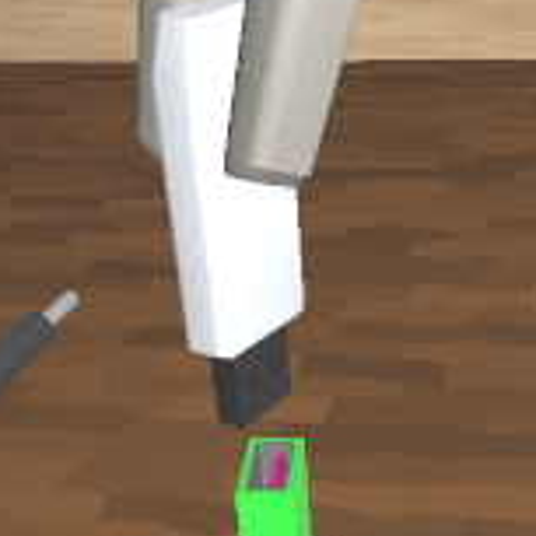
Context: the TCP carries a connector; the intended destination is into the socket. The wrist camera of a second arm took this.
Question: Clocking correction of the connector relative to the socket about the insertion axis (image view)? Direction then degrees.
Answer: CCW 29 deg
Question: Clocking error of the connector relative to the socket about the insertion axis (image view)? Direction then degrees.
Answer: CW 29 deg
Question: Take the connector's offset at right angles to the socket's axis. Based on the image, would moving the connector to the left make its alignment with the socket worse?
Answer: Yes
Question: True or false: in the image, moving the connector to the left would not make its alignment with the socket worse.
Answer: False
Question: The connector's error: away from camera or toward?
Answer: Away from the camera.
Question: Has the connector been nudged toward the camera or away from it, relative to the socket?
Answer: Away from it
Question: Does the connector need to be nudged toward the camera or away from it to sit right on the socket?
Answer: Toward it
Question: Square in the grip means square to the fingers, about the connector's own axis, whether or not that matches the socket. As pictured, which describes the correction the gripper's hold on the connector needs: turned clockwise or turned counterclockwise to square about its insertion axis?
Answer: It needs to be turned clockwise.
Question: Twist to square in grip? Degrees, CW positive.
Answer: +9°
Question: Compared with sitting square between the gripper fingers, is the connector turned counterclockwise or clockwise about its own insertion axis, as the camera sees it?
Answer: Counterclockwise
